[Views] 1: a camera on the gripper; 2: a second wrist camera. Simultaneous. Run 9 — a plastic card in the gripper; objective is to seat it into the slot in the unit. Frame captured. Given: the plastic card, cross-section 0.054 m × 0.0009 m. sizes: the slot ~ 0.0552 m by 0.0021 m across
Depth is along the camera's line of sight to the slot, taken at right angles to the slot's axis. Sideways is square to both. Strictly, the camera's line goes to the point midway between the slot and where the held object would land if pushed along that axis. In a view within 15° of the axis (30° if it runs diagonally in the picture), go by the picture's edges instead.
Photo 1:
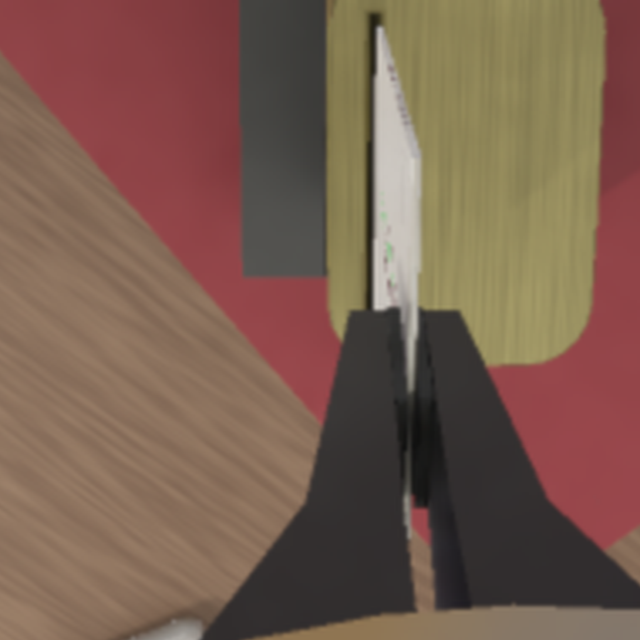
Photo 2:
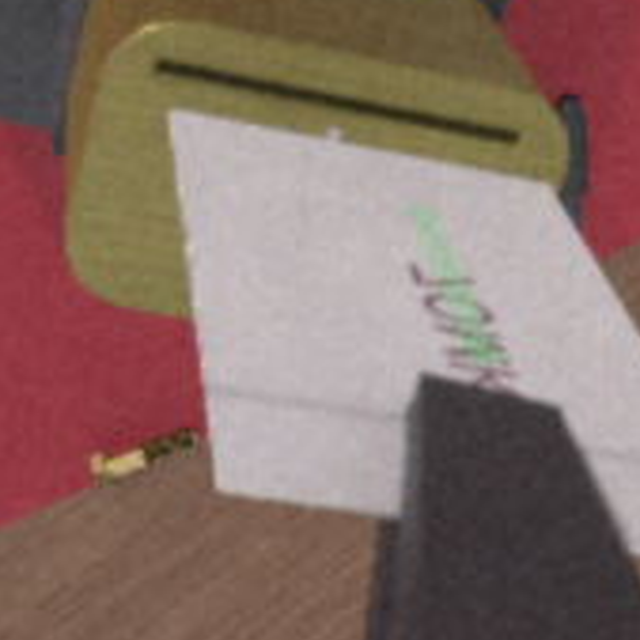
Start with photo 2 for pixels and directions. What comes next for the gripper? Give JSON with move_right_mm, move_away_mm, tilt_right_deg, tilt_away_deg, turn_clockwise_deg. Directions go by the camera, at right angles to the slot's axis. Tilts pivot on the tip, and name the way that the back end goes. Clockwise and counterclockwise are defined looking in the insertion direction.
{"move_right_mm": -0.4, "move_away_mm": -0.4, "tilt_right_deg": 0, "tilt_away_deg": 0, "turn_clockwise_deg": 0}
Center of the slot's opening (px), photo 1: (374, 174)
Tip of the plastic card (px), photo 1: (378, 195)
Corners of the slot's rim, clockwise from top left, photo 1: (368, 14), (381, 14), (378, 326), (365, 326)
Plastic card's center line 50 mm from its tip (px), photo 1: (393, 298)
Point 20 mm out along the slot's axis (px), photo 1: (378, 206)
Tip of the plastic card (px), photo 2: (362, 149)
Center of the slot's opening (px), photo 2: (342, 105)
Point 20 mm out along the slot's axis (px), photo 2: (364, 161)
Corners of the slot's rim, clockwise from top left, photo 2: (159, 60), (520, 134), (516, 147), (156, 74)
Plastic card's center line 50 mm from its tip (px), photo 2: (433, 332)
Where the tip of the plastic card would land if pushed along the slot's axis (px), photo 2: (346, 106)
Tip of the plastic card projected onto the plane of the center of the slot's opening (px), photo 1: (374, 171)
